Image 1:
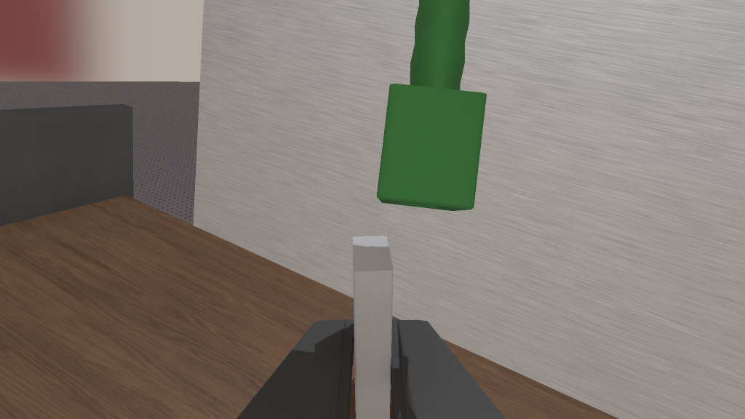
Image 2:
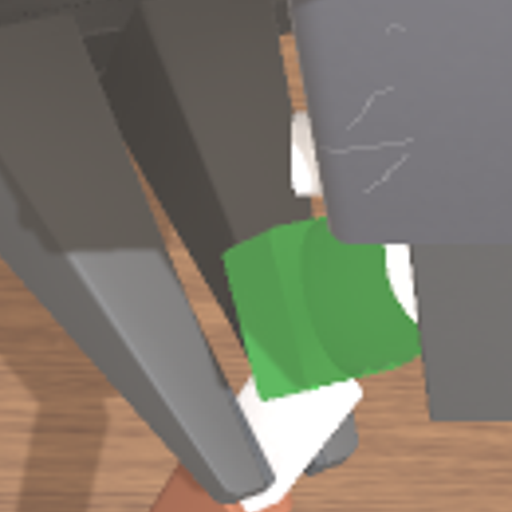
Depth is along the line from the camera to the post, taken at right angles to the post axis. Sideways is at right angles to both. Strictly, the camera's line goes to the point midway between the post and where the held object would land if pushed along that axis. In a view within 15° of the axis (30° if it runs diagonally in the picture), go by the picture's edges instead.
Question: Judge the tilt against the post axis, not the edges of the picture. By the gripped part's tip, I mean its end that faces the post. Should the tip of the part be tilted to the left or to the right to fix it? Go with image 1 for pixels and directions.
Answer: The tip should be tilted to the right.
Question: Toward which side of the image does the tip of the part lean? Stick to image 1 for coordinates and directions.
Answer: Left
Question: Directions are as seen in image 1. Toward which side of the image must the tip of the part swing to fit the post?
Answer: Right
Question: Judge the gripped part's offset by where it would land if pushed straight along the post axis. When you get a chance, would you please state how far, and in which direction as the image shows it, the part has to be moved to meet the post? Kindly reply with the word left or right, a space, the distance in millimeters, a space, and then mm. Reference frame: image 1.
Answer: left 7.4 mm
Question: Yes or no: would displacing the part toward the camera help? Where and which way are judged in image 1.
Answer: No
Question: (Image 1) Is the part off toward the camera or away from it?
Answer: toward
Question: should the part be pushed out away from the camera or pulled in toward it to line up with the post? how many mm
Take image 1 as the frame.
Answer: pushed out away from the camera, 3.2 mm
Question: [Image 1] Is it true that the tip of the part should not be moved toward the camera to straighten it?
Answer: Yes
